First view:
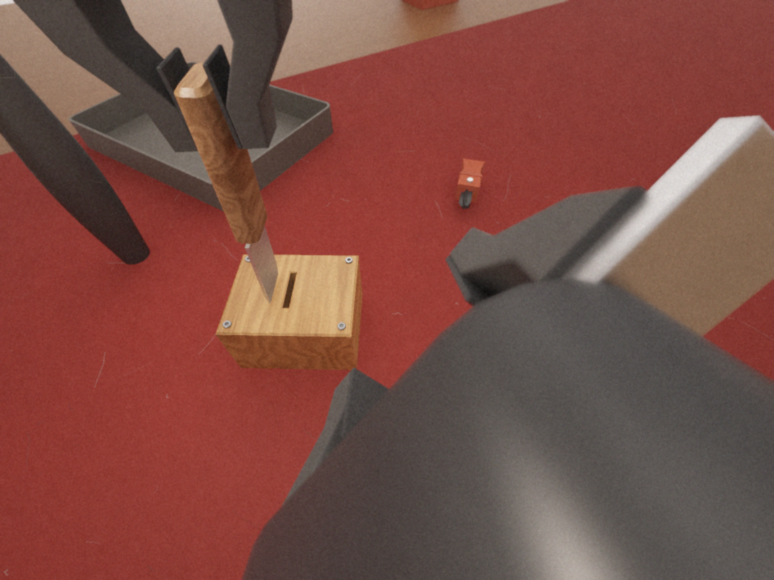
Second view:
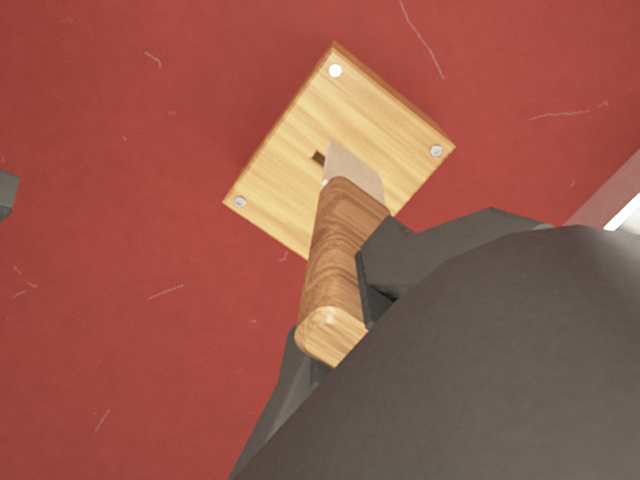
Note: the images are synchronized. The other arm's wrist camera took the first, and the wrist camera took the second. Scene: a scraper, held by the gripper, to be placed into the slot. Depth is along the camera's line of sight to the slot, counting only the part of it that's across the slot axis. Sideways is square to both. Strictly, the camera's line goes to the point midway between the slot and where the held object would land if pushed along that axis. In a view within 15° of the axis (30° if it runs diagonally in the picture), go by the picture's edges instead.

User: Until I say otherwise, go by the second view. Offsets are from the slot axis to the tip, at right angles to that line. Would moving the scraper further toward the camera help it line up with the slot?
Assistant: No
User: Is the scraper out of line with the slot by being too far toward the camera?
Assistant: Yes
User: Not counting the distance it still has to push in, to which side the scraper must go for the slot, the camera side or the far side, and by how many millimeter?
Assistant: To the far side, 7.0 mm.
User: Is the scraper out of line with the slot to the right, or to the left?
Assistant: right
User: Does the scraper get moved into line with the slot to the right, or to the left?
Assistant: left
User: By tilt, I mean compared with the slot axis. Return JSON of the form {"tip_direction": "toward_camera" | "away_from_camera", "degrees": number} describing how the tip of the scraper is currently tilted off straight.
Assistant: {"tip_direction": "toward_camera", "degrees": 1.7}
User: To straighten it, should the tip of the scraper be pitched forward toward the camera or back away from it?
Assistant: The tip should be pitched back away from the camera.
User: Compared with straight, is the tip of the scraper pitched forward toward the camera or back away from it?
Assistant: The tip is pitched forward toward the camera.
